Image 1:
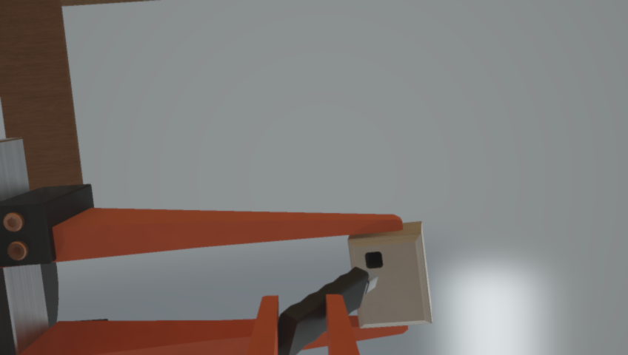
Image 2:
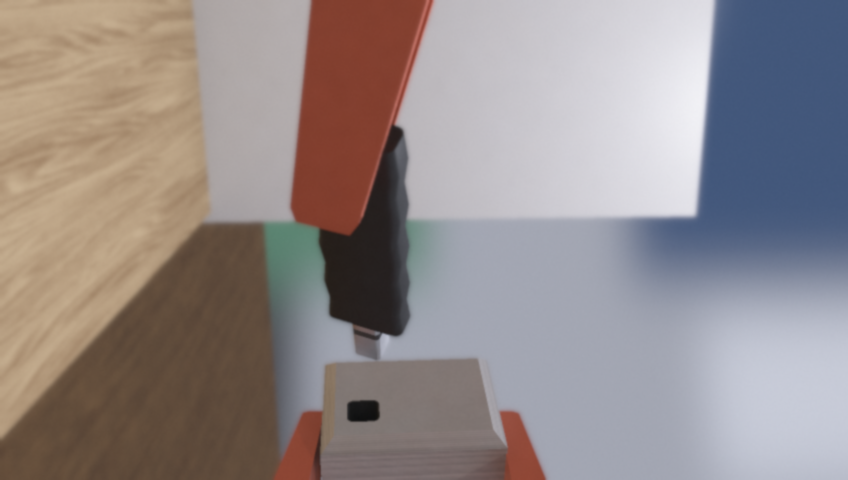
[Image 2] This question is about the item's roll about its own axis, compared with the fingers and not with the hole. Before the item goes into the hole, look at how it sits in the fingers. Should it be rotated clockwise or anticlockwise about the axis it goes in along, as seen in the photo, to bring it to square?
It should be rotated anticlockwise.
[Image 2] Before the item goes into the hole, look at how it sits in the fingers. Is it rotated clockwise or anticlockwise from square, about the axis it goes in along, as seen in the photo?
It's rotated clockwise from square.
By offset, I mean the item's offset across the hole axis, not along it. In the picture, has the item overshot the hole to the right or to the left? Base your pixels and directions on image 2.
It has overshot to the right.
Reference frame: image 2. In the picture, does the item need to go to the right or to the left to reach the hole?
It needs to go to the left.
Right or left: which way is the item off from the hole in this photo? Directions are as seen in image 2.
It's off to the right.
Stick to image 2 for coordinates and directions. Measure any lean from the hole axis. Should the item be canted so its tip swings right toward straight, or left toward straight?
Left
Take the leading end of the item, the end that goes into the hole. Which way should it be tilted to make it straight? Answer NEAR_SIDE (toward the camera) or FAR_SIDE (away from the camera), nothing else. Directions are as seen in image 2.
NEAR_SIDE
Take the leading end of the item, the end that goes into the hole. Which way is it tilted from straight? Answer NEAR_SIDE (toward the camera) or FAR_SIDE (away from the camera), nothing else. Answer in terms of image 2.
FAR_SIDE
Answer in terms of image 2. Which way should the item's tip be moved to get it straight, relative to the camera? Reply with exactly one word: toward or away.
toward
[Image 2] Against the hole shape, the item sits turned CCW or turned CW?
CW
